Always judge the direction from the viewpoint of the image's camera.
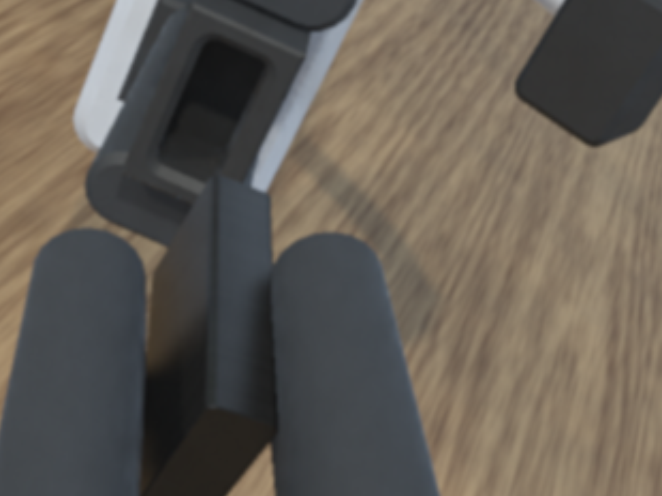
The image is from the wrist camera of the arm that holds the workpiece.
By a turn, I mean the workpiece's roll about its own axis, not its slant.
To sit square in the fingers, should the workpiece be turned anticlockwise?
Yes
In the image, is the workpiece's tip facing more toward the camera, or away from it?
Away
